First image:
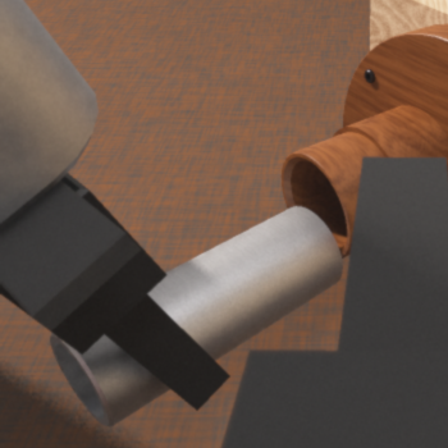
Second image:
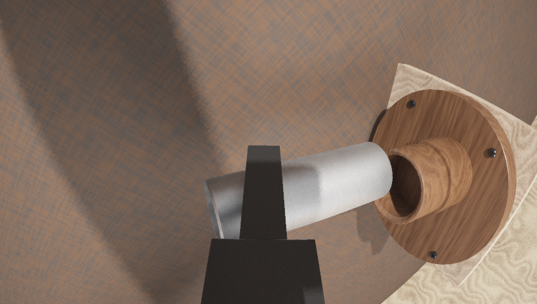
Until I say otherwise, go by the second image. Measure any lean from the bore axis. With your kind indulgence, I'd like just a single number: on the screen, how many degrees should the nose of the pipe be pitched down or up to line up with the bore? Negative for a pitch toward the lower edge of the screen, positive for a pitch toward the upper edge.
-4.0°
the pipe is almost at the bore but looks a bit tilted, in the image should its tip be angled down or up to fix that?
its tip should be angled down.
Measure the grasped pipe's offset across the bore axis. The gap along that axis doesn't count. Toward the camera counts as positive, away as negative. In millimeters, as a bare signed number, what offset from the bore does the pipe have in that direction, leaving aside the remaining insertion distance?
-12.3
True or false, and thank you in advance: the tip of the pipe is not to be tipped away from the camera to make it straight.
False
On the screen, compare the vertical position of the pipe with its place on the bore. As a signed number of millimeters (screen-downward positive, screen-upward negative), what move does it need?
+12.0 mm
